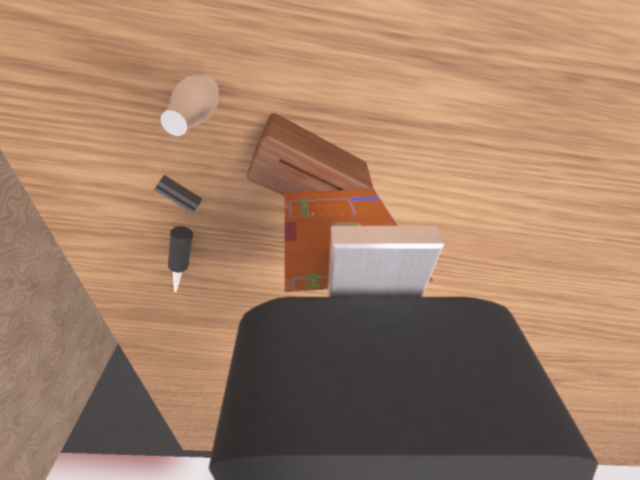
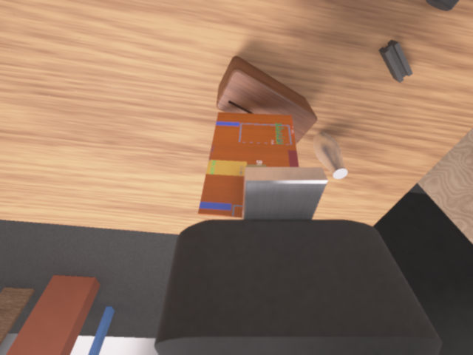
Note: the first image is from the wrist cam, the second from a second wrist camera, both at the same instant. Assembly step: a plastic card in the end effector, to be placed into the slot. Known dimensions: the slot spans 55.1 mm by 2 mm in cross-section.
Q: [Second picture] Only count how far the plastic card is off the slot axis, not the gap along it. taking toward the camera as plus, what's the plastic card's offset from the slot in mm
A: +6.3 mm
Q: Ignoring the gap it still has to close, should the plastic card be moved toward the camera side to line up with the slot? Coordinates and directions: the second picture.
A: No
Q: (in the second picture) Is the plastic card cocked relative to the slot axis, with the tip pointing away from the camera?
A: no
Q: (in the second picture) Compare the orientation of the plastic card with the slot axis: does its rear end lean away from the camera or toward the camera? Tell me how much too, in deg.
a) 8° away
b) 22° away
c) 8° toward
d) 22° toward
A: a
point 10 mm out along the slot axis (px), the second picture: [261, 124]
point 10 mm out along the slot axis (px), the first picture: [321, 189]
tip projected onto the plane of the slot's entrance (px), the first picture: [329, 187]
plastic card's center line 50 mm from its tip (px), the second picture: [253, 164]
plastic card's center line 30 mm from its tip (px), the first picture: [337, 214]
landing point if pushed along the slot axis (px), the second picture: [254, 111]
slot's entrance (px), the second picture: [260, 118]
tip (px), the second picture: [254, 113]
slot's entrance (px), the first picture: [321, 180]
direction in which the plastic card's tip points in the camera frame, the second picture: [0.08, -0.79, 0.61]
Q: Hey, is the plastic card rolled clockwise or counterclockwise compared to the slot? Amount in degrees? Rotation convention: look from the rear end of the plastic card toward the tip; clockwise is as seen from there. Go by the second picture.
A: counterclockwise, 28°
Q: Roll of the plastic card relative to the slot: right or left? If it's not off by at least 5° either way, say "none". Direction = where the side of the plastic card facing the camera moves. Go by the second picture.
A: left
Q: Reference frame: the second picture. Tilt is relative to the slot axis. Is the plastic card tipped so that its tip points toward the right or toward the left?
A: Its tip points toward the right.
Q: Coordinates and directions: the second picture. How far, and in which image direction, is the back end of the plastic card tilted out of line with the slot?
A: 7° to the left
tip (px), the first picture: [329, 191]
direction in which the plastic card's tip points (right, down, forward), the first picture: [-0.08, -0.55, 0.83]
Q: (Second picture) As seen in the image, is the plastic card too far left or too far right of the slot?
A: Too far left
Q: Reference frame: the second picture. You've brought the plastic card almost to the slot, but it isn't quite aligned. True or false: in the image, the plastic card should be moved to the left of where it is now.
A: False
